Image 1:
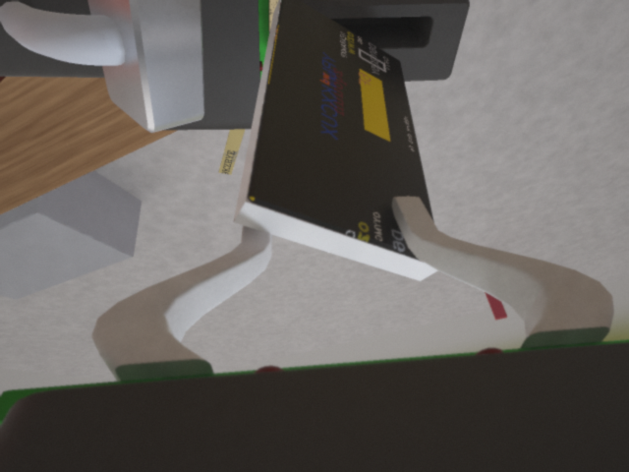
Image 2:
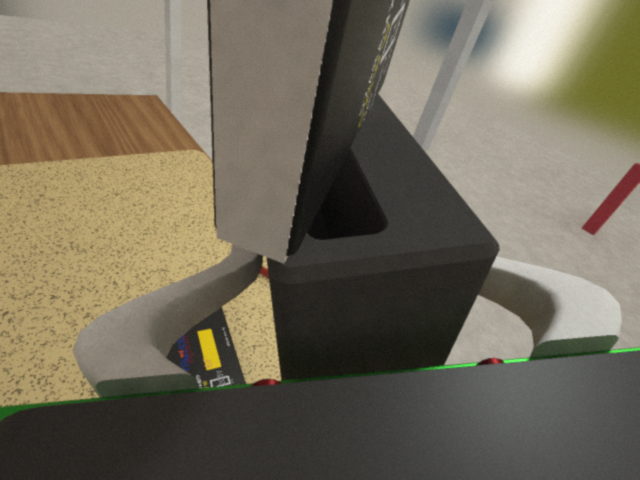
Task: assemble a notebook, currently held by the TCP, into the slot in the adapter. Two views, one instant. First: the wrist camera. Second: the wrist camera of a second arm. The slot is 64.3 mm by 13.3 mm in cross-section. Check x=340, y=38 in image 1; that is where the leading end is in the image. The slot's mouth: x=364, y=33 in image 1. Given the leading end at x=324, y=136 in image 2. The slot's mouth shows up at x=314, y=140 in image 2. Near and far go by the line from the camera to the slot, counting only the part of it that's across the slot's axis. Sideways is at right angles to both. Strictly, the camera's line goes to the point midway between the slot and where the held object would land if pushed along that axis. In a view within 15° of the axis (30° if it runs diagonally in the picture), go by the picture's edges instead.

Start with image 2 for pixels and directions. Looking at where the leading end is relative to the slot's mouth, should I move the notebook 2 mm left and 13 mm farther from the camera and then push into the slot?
Not yet. Swing the notebook's back end 10° left and 4° farther from the camera, pivoting on its leading end. Turn it 28° counterclockwise, as seen from its back end. Then make that move, and guide it straight in.
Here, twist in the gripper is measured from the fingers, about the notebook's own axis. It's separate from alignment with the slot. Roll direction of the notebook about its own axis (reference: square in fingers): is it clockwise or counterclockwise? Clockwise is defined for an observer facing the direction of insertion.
Clockwise
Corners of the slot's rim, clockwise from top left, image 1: x=296, y=19, x=434, y=16, x=427, y=46, x=297, y=50
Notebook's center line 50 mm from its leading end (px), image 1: x=342, y=105
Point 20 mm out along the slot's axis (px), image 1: x=373, y=49
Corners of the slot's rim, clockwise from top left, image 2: x=272, y=89, x=318, y=87, x=389, y=230, x=308, y=239
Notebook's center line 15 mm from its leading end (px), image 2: x=342, y=51
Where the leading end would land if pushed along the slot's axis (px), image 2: x=323, y=170
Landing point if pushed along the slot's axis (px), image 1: x=338, y=33
